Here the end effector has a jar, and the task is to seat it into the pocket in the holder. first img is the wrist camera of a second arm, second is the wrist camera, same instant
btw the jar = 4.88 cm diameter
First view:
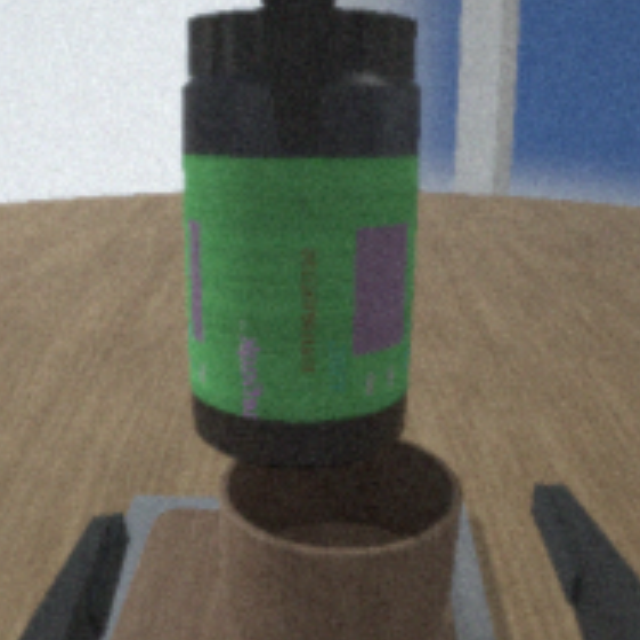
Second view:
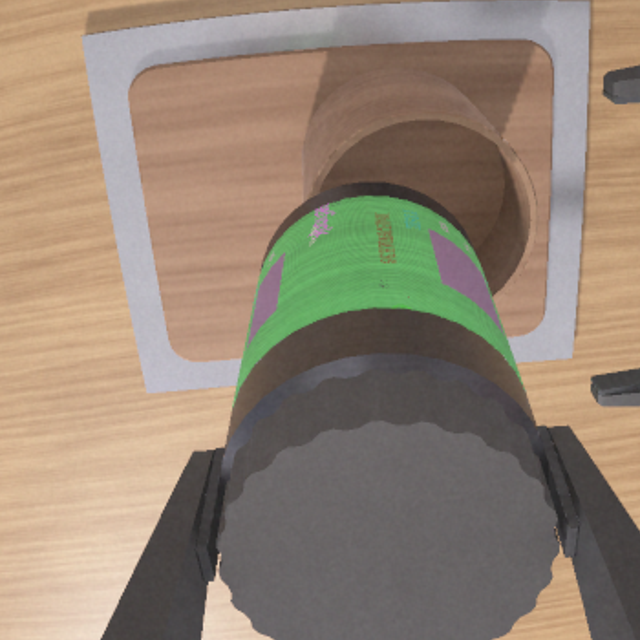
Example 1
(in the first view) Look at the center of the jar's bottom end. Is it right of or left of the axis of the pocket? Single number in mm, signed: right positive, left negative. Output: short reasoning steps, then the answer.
Leading end at [299, 425], pocket at [340, 482]
Gap along the axis ≈ 7.1 mm
Pushed straight in, it lands at [299, 452]
Its miss has a component of 41.8 px left
Scale that way ≈ 4.41 px/mm
Offset = 41.8 / 4.41 = 9.5 mm
=> -9.5
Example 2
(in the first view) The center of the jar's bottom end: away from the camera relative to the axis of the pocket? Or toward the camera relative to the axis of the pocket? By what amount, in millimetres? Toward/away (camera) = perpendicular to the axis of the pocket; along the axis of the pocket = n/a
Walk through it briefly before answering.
The first view: leading end at [299, 425], pocket at [340, 482]
The second view: leading end at [370, 282], pocket at [423, 226]
Let g be the gap along the axis, d the offset away from the first view's camera, and s the offset to the right in the first view
s ≈ -9.5 mm
In the first view it looks 12.7 mm out along the axis: 0.86 g + 0.51 d + 0.02 s = 12.7
In the second view it looks -15.6 mm across the axis (right is positive): -0.95 d + 0.3 s = -15.6
Solving: g = 7.0 mm, d = 13.4 mm
=> away, 13.4 mm
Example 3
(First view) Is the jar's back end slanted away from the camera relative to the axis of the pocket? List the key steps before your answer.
If it were straight, the jar would be seen about 63° from end-on
It's seen about 66° from end-on
Its back end leans 66 - 63 = 3° away from the camera, so its leading end points toward the camera
=> yes
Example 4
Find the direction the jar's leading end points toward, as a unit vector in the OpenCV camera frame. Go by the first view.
[0.00, 0.89, 0.45]
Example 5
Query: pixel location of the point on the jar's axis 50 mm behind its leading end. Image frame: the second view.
[378, 404]
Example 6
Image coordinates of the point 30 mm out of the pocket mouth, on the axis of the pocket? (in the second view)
[444, 281]
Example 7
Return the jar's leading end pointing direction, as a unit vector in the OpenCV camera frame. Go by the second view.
[-0.01, -0.54, 0.84]
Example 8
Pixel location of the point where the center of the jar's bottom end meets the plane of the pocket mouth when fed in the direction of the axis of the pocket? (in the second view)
[367, 270]
